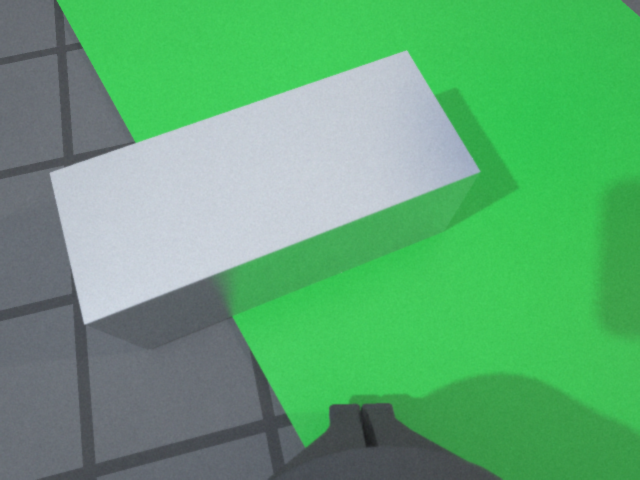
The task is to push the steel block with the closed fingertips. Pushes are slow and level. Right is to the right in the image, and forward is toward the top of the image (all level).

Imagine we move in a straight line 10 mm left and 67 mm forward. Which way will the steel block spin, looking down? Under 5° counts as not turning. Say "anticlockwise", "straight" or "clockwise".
anticlockwise

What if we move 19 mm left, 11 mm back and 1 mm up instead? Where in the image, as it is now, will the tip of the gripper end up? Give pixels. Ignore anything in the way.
(295, 471)

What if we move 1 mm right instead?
(364, 429)
